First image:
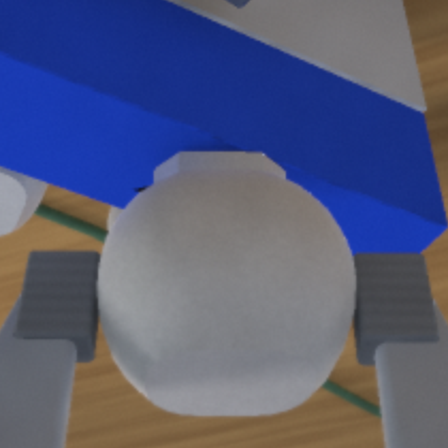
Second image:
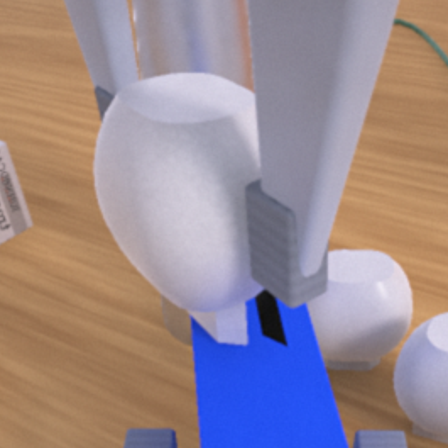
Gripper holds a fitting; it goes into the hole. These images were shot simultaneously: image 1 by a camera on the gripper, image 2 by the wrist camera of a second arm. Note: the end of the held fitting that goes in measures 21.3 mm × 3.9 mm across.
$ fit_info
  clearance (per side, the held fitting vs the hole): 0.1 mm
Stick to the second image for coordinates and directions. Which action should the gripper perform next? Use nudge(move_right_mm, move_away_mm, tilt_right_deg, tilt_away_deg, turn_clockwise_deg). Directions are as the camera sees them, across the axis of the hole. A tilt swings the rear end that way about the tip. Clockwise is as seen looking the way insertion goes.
nudge(11.4, 2.2, -1, -3, 26)
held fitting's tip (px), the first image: (220,159)
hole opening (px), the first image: (196,203)
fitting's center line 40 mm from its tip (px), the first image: (229,380)
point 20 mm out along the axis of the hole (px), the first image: (194,298)
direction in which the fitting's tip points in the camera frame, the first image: [-0.02, -0.76, 0.65]
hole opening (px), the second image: (268,311)
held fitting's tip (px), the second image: (209,321)
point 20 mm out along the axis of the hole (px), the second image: (264,217)
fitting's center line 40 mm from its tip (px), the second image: (186,100)
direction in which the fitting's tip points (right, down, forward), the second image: [0.04, 0.74, 0.67]
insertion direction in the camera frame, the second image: [0.05, 0.71, 0.70]
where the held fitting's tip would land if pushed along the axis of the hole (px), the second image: (209,323)
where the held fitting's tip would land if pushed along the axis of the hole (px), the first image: (220,157)
